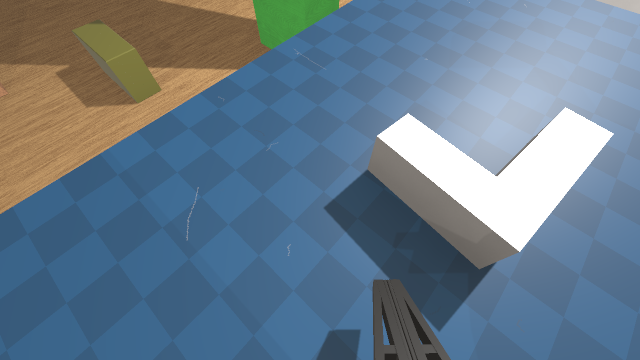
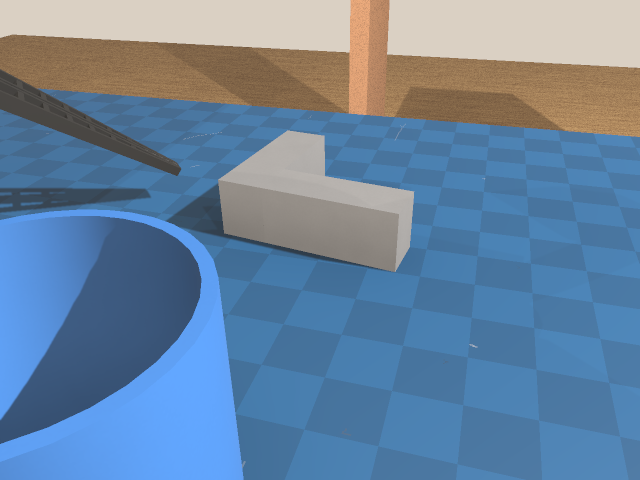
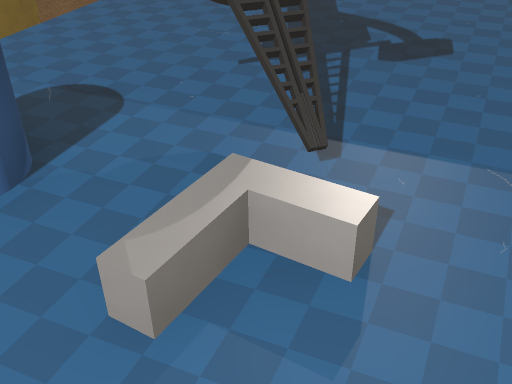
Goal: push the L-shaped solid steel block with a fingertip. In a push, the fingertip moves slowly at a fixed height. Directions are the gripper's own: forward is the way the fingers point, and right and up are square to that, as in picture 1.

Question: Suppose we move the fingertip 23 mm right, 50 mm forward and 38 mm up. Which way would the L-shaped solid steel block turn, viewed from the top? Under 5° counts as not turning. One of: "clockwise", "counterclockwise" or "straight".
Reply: clockwise

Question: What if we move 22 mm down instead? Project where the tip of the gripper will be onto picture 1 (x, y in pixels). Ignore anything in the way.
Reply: (381, 322)

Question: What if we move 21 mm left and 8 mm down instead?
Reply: (333, 299)
